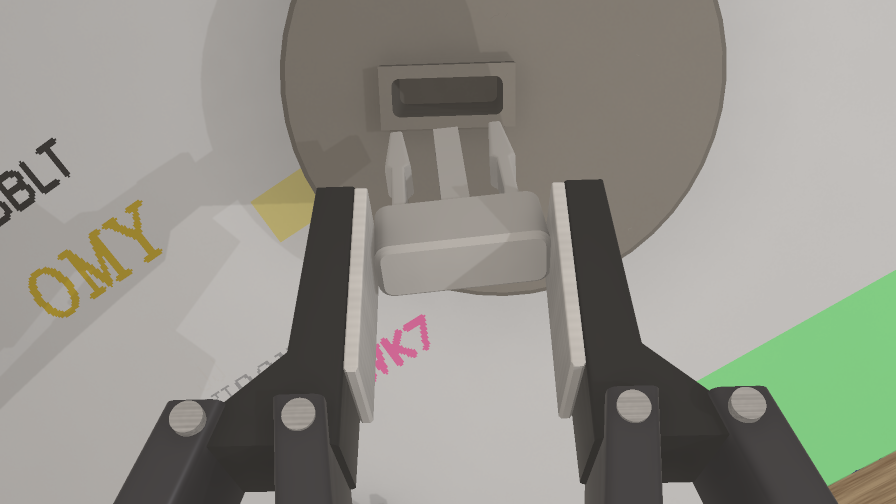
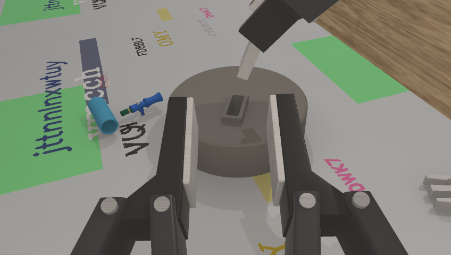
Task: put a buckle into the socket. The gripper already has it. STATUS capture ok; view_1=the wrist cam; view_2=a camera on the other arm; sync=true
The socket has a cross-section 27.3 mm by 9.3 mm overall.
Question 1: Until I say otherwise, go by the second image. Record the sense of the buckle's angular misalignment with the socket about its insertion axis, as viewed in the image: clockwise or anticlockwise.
anticlockwise
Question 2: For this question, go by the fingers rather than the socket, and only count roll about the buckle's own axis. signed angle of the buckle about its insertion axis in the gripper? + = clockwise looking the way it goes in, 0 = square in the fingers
-3°
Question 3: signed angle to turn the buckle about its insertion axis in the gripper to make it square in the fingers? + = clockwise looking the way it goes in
+3°
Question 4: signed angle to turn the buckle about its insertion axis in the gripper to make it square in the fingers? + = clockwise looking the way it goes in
+3°
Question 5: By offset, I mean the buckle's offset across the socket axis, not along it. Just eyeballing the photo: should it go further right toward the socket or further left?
It should go further left.
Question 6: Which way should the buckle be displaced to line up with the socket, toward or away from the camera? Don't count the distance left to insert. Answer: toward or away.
away
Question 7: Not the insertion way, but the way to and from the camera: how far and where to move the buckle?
1 mm farther from the camera
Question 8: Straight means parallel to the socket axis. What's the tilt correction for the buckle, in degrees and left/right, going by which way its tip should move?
20° right
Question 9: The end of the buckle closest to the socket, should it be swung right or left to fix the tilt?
It should be swung right.
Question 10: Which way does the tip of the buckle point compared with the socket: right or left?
Left
